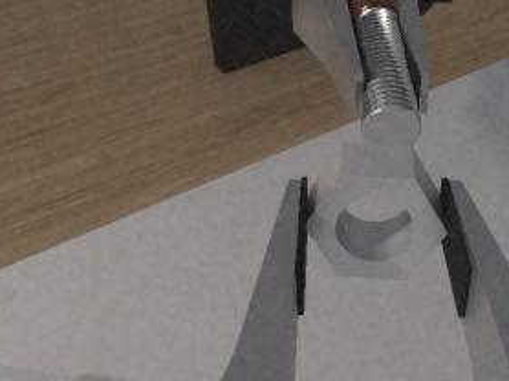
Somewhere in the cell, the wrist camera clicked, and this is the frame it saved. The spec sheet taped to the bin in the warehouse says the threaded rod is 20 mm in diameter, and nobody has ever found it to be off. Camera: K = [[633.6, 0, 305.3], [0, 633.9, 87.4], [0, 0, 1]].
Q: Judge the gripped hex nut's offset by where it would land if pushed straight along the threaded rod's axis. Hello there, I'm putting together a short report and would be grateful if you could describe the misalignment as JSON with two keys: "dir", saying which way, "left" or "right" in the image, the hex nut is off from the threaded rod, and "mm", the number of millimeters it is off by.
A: {"dir": "left", "mm": 7.2}
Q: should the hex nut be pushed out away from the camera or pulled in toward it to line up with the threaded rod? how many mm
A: pushed out away from the camera, 3.4 mm
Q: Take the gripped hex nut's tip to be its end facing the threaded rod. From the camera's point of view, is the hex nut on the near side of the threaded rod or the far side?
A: The near side.
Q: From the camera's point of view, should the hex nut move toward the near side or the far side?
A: Toward the far side.
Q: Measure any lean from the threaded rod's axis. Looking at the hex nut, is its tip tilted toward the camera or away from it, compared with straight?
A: away
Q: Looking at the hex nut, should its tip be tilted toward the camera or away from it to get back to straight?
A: toward
